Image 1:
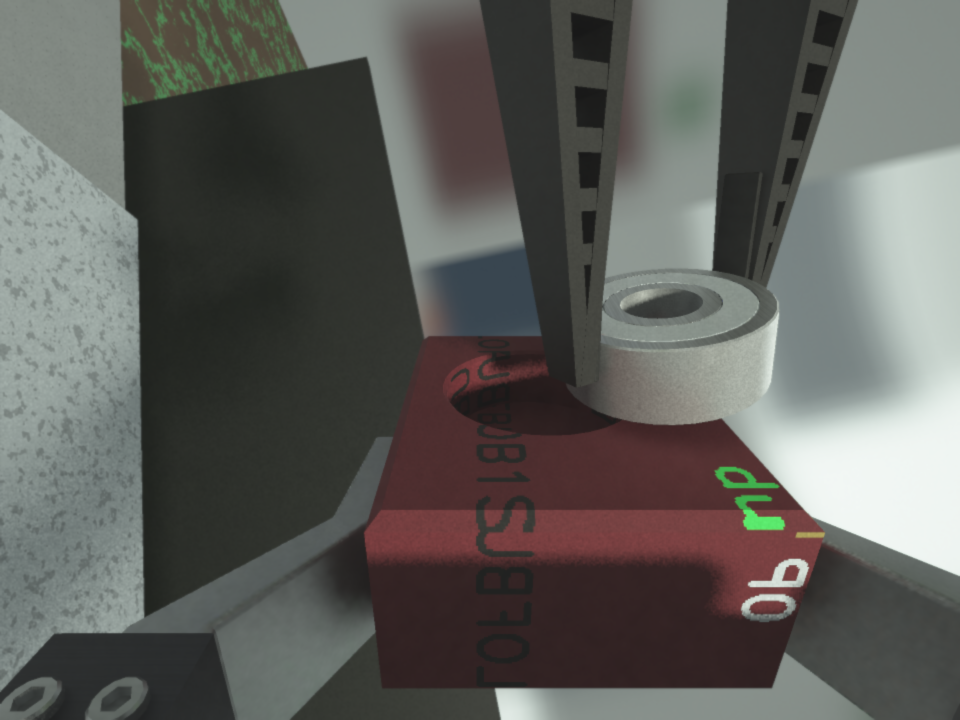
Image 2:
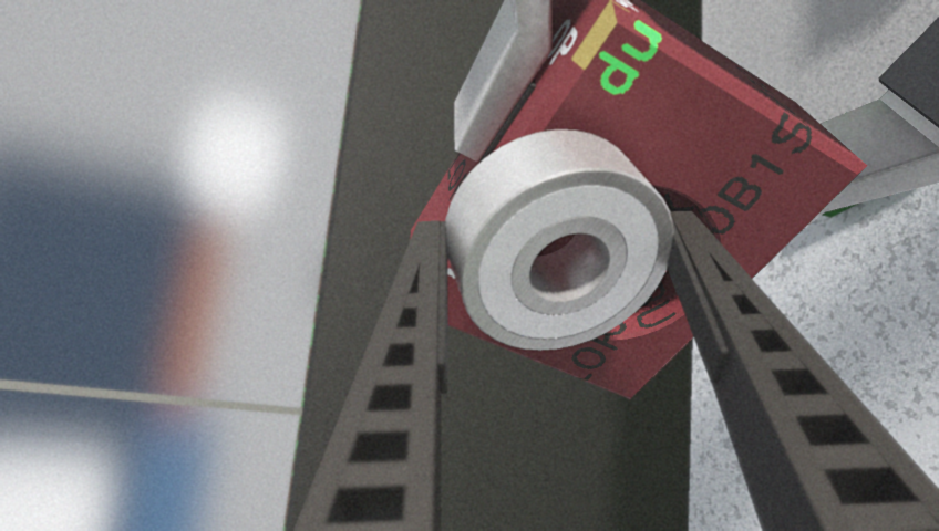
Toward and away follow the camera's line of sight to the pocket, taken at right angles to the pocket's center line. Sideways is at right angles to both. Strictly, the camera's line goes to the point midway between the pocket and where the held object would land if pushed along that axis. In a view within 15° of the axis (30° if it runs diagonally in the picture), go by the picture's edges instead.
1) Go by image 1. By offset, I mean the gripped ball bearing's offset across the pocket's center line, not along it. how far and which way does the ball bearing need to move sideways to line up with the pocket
22.1 mm left
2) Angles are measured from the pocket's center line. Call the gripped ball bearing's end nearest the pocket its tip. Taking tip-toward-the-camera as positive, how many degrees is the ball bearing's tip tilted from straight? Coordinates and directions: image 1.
-7 degrees
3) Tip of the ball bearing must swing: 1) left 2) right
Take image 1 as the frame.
1
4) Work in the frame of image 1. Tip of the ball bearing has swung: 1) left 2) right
2
